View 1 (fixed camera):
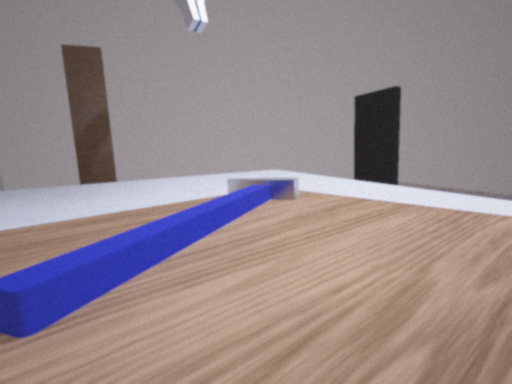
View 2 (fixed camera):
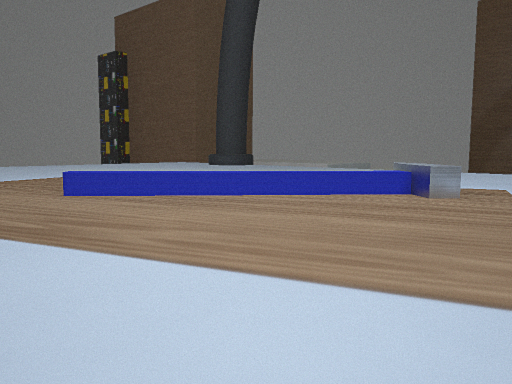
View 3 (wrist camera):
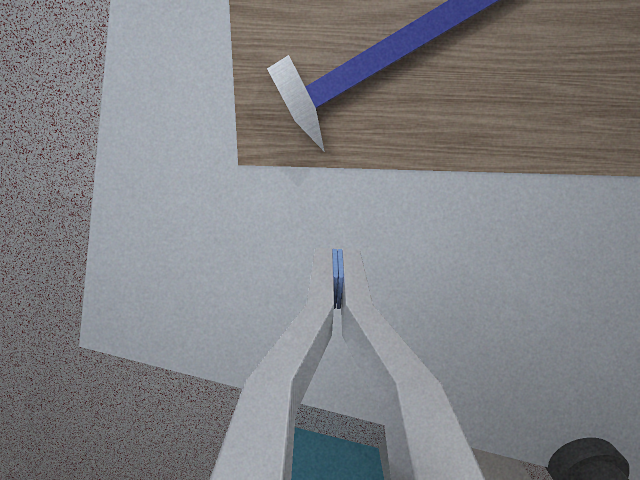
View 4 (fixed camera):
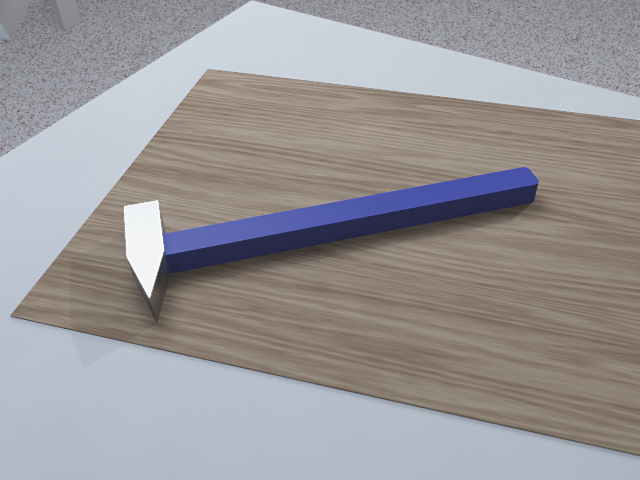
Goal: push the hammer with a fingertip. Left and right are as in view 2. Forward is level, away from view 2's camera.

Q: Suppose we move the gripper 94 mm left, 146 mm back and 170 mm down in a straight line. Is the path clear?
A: Yes.
